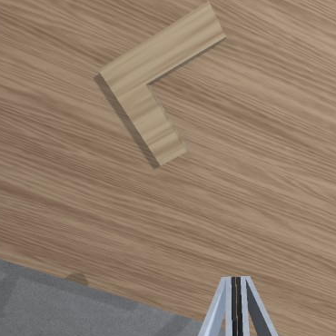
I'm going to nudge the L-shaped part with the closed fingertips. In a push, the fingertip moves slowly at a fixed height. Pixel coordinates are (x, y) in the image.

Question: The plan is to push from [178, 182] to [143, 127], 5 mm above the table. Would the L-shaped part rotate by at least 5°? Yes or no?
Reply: Yes

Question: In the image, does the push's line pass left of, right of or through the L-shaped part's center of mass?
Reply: Left of it

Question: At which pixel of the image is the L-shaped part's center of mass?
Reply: [159, 83]

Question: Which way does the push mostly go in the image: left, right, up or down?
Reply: up
